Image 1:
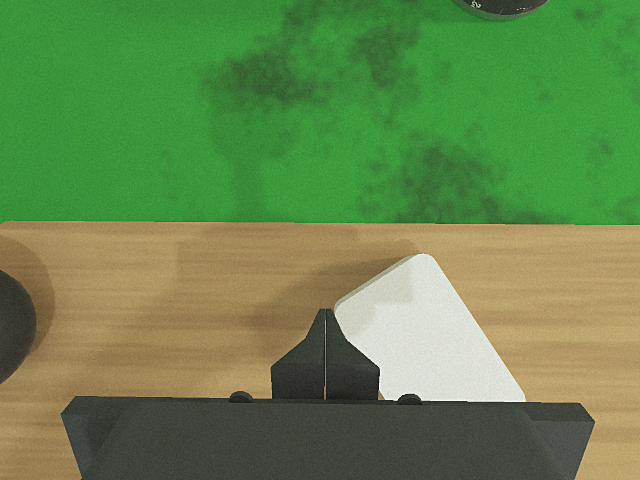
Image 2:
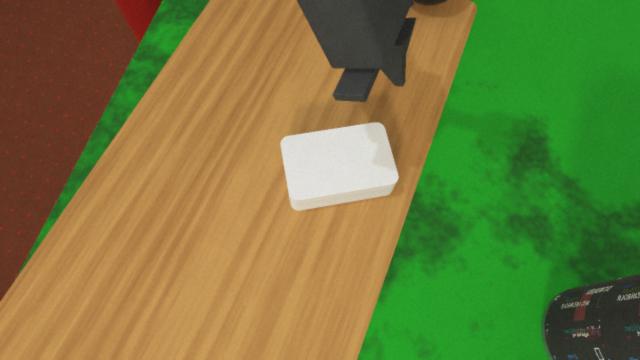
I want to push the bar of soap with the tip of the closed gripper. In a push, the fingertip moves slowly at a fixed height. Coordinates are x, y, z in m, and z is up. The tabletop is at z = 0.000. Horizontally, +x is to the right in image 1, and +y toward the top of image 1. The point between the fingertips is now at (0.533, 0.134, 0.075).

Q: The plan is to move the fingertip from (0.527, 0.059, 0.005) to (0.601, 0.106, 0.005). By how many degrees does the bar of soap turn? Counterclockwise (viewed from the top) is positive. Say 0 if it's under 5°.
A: 36
